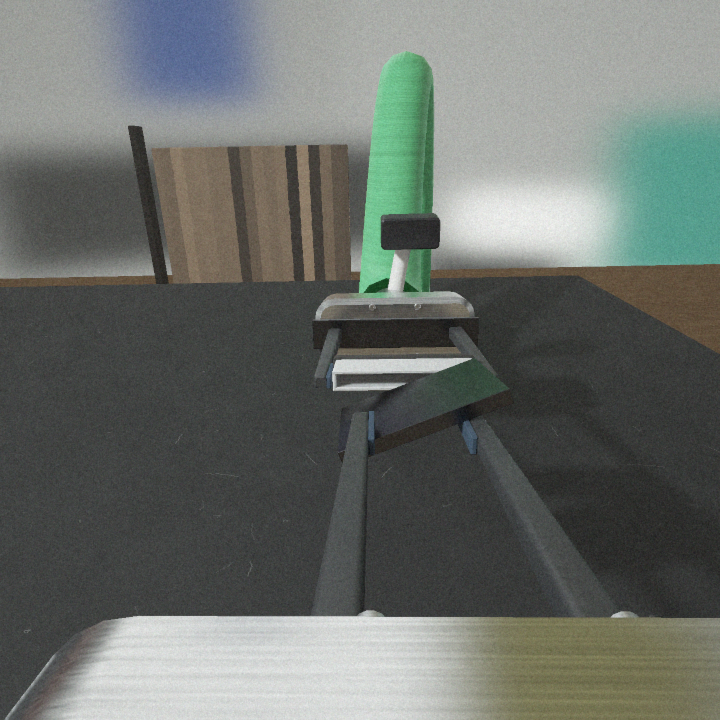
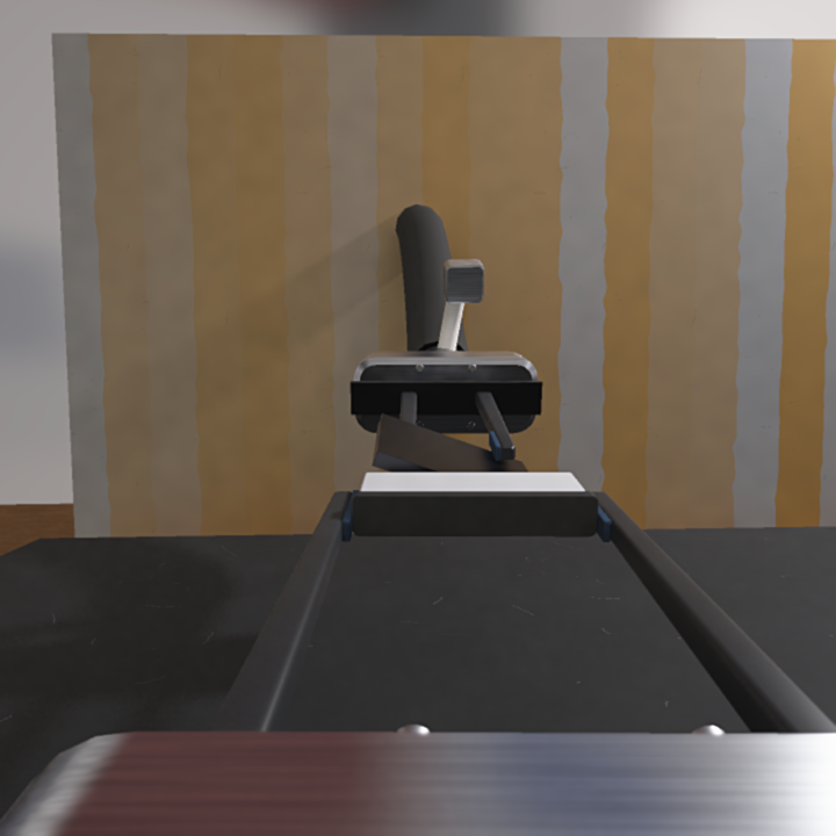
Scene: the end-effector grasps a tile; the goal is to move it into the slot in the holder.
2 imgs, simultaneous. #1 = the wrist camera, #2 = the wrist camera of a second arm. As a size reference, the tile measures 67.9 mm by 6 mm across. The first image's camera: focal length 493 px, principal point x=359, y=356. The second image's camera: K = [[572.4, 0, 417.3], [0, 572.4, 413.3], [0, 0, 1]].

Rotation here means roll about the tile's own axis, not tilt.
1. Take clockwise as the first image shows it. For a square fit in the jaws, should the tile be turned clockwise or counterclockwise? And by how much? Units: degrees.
Clockwise, 20 deg

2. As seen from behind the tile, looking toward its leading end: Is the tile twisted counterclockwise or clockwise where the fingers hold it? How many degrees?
Counterclockwise, 20 deg
